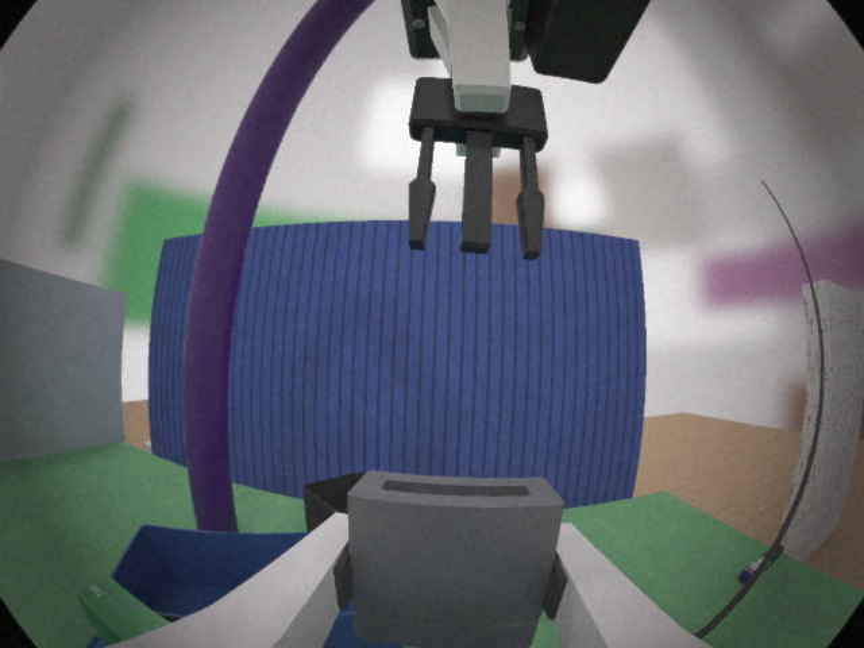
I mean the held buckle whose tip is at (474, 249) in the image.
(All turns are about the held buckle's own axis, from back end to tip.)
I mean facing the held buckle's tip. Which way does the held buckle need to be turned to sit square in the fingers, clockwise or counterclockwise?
Counterclockwise
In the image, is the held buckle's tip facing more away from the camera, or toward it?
Toward
